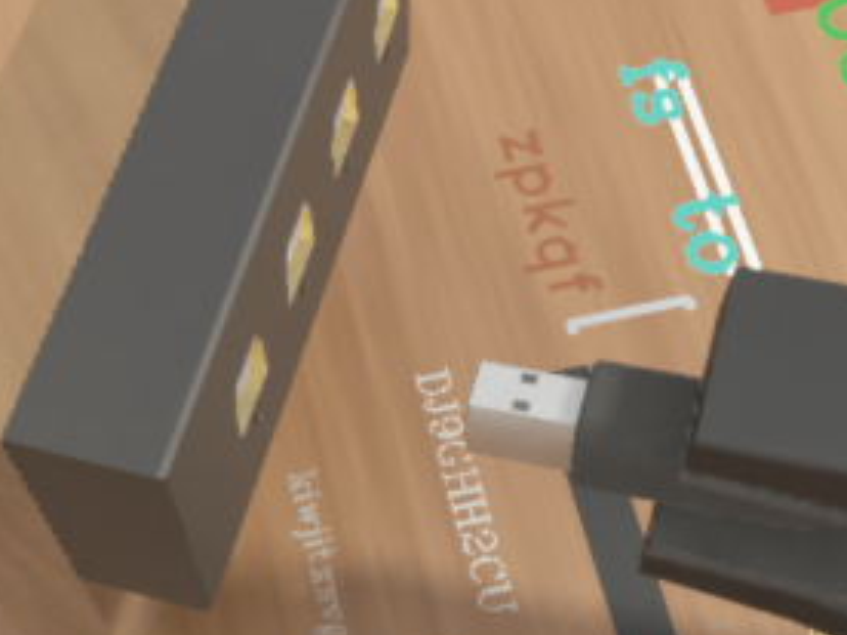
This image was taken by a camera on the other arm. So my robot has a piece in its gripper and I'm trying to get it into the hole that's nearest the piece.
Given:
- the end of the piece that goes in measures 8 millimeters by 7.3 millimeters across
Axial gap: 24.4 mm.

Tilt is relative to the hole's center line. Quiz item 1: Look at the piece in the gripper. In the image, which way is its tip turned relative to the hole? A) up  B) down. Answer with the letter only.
B
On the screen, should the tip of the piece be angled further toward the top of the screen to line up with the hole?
Yes
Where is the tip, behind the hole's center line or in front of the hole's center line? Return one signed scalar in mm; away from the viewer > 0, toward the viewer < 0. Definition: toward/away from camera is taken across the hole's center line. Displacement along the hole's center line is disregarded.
1
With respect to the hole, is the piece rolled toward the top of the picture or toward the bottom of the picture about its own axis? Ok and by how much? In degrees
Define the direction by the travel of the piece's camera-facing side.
up, 2.6 degrees
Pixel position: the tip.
[473, 402]
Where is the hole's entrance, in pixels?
[250, 382]
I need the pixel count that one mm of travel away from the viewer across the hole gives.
2.3
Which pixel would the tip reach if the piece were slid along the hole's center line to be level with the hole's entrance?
[260, 351]
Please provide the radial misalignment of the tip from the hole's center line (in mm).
4 mm
